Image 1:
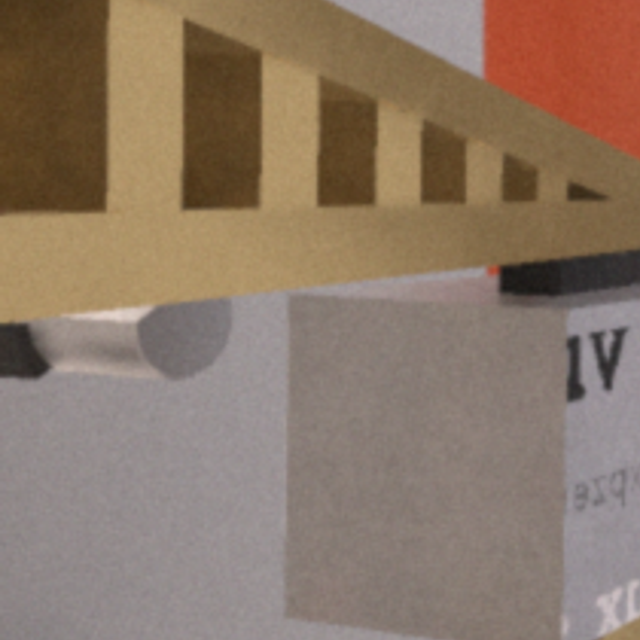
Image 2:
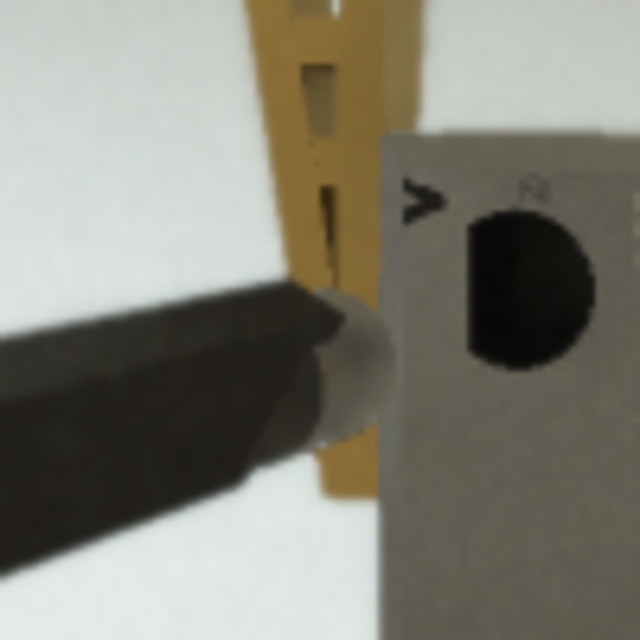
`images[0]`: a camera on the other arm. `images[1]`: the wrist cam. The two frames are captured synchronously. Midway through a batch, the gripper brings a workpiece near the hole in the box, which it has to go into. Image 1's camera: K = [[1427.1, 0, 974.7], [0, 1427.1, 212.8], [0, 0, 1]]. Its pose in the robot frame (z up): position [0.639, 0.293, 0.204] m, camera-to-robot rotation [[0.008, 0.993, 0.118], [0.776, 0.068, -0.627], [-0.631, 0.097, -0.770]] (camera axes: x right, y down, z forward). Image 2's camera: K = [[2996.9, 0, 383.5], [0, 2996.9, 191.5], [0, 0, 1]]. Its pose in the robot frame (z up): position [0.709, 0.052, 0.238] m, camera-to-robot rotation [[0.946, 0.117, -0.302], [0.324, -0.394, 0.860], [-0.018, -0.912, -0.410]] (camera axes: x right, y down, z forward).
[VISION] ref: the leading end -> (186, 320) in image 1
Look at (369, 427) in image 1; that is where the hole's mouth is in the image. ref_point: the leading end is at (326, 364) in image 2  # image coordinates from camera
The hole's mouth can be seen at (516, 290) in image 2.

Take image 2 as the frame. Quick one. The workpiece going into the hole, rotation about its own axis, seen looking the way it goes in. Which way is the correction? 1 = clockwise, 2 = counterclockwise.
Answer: 2

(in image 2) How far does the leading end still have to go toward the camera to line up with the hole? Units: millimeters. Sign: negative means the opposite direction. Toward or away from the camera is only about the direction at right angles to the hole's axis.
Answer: 6

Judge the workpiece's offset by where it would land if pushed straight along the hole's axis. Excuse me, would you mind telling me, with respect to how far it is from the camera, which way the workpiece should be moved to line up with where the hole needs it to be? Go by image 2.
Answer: Nearer the camera

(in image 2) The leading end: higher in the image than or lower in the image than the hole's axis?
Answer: lower

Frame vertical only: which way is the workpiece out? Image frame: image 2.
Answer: Toward the bottom
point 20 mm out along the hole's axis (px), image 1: (129, 405)
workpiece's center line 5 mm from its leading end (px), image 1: (131, 316)
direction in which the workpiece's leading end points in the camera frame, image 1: [0.95, 0.03, -0.31]
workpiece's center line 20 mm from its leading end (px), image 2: (191, 404)
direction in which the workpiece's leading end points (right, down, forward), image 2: [0.31, -0.04, 0.95]
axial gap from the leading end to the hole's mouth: 18 mm
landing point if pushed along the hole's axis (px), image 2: (425, 336)
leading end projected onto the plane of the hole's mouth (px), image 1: (402, 334)
